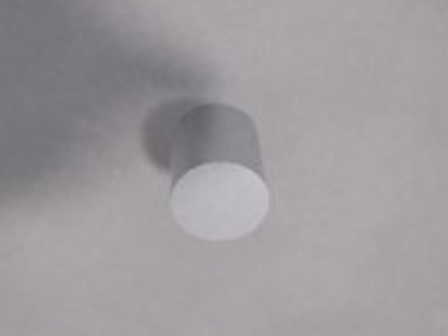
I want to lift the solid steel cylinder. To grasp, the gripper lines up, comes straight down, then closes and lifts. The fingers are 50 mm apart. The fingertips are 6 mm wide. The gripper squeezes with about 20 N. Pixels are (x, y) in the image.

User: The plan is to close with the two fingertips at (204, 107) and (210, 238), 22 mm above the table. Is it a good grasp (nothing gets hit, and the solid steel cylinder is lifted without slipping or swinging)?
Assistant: Yes.
